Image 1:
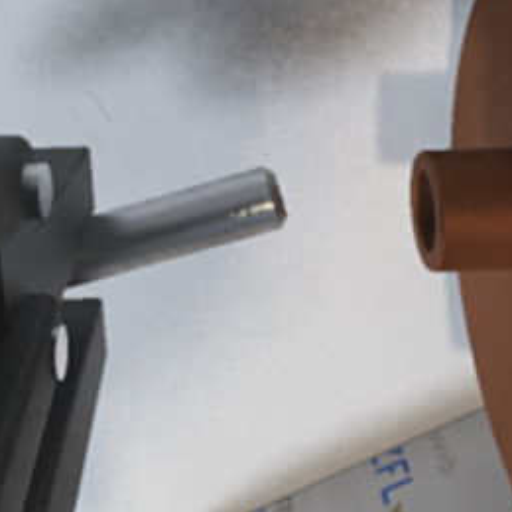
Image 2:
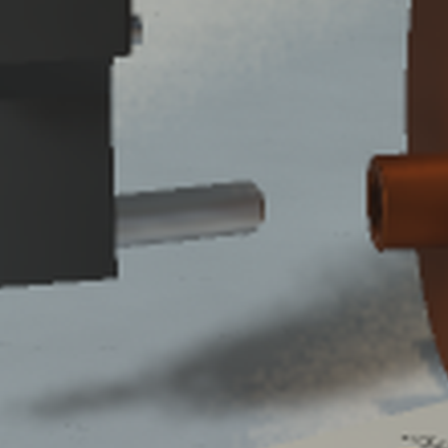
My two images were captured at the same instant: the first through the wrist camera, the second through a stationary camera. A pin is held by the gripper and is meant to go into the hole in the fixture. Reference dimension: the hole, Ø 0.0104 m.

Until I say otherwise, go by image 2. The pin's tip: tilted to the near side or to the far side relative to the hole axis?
far side
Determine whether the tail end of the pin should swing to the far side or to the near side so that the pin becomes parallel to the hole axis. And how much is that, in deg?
14 degrees to the far side
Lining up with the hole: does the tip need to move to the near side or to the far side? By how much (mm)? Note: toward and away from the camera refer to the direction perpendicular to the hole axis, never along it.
2.8 mm to the near side
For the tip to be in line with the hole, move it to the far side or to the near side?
near side
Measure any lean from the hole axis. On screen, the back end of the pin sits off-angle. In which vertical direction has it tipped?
Down
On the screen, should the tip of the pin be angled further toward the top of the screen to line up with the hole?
No
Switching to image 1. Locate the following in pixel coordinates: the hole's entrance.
(423, 210)
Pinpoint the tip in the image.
(281, 194)
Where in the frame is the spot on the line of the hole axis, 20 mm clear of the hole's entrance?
(269, 216)
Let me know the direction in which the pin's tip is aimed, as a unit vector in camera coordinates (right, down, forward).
[0.95, -0.29, -0.10]
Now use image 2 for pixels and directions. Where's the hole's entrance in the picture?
(375, 203)
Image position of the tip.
(257, 205)
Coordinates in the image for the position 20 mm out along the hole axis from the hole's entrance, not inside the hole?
(250, 210)
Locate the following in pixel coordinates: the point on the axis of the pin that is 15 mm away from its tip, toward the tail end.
(169, 215)
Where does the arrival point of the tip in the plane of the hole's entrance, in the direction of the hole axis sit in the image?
(371, 199)
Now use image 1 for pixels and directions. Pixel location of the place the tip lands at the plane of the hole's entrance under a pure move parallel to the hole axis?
(424, 189)
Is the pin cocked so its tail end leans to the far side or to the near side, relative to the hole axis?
far side
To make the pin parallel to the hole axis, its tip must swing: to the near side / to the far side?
far side
